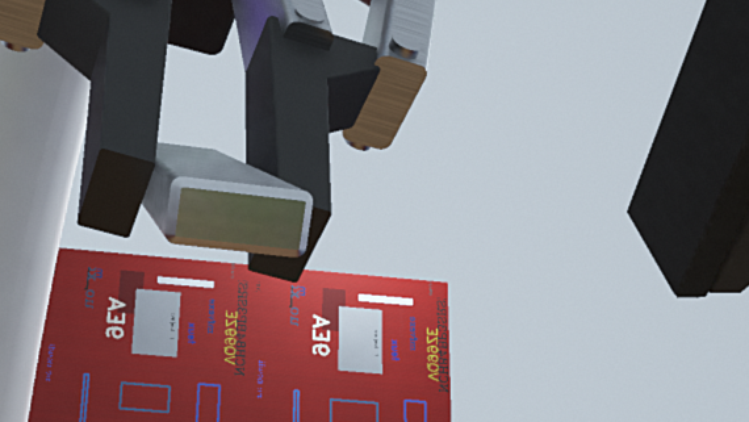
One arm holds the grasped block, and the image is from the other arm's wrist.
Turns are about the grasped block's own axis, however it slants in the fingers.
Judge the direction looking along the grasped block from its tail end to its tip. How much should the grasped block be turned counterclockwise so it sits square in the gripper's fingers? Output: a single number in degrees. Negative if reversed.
8.7
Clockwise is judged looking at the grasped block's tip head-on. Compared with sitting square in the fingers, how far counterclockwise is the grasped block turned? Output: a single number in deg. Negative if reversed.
8.7
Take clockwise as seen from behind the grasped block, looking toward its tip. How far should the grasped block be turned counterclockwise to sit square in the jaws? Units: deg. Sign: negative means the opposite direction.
8.7
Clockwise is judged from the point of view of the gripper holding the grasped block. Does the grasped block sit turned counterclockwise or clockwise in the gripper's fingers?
Clockwise
